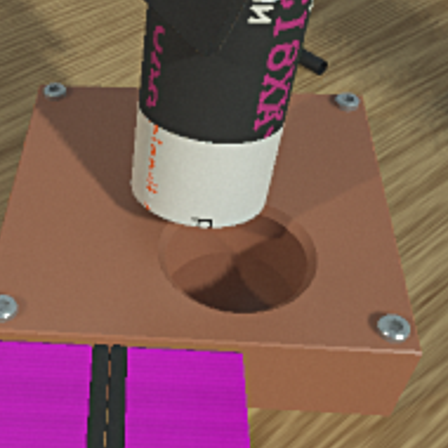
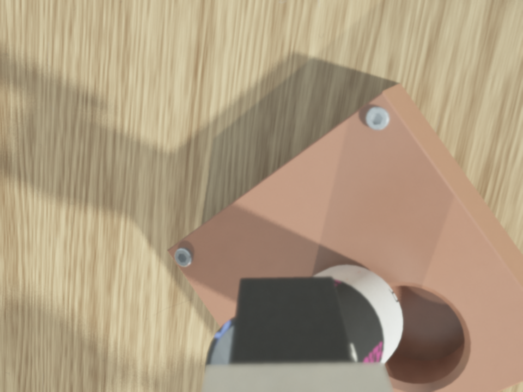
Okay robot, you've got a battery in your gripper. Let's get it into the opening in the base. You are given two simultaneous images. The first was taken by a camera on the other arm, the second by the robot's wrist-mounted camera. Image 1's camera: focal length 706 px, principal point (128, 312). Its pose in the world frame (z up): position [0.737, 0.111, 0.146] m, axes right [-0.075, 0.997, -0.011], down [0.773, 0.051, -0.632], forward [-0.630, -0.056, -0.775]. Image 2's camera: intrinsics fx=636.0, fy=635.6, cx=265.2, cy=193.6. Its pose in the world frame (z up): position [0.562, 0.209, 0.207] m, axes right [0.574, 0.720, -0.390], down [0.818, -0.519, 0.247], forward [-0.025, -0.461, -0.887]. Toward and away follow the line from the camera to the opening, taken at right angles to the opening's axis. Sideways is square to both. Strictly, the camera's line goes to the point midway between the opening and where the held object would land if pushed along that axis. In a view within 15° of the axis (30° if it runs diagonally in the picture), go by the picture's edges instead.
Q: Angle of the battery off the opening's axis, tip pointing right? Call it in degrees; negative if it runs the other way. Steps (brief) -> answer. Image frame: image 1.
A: Tip at (198, 190)
30 mm back along its center line: (217, 70)
If it were straight, that would be at (207, 81)
The difference has a component of 8.4 px right
At about 4.68 px/mm, that's 8.4 / 4.68 = 1.8 mm
Its back end leans asin(1.8 / 30) = 3° that way, so its tip points left
Answer: -3
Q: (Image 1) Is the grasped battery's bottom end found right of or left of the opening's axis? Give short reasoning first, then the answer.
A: Tip at (198, 190), opening at (236, 252)
Gap along the axis ≈ 5.1 mm
Pushed straight in, it lands at (196, 205)
Its miss has a component of 45.2 px left
Scale that way ≈ 4.14 px/mm
Offset = 45.2 / 4.14 = 10.9 mm
Answer: Left
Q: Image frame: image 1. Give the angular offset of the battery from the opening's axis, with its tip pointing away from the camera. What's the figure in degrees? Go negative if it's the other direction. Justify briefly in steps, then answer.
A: If it were straight, the battery would be seen about 49° from end-on
It's seen about 59° from end-on
Its back end leans 59 - 49 = 10° away from the camera, so its tip points towards the camera
Answer: -10
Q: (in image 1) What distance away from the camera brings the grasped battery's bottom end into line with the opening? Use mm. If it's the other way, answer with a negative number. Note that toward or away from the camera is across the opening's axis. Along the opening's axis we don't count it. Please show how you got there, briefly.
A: Image 1: tip at (198, 190), opening at (236, 252)
Image 2: tip at (350, 317), opening at (407, 338)
Let g be the gap along the axis, d the offset away from image 1's camera, and s the offset to the right in image 1
s ≈ -10.9 mm
In image 1 it looks 13.7 mm out along the axis: 0.7 g + 0.71 d + 0.03 s = 13.7
In image 2 it looks 1.6 mm out along the axis: 0.48 g - 0.56 d - 0.67 s = 1.6
Solving: g = 5.2 mm, d = 14.6 mm
Answer: -14.6
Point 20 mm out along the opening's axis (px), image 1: (246, 186)
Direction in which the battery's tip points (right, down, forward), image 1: [-0.08, 0.75, 0.66]
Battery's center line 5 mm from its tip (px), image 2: (345, 321)
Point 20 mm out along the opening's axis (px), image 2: (394, 370)
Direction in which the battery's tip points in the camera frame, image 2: [0.43, -0.07, 0.90]
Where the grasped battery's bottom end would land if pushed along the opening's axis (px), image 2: (354, 310)
